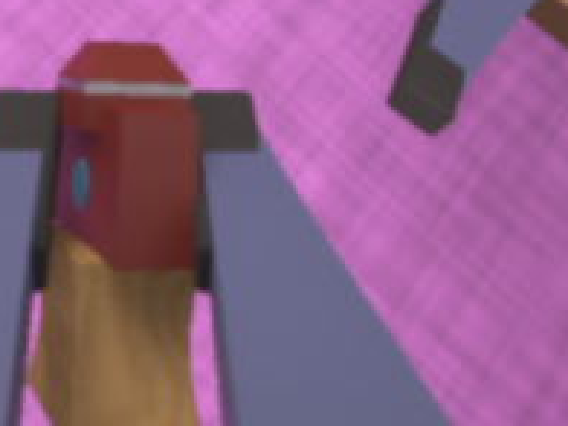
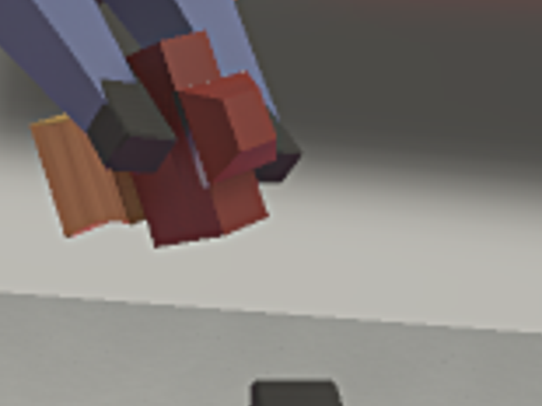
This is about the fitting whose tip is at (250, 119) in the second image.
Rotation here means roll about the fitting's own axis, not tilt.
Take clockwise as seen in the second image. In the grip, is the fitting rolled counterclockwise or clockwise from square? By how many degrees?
Counterclockwise, 19°

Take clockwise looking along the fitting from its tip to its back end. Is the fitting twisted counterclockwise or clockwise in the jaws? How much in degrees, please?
Counterclockwise, 19°

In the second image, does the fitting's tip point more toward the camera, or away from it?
Toward

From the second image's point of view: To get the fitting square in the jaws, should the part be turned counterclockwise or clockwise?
Clockwise

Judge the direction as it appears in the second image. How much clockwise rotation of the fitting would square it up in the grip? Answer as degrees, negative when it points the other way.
19
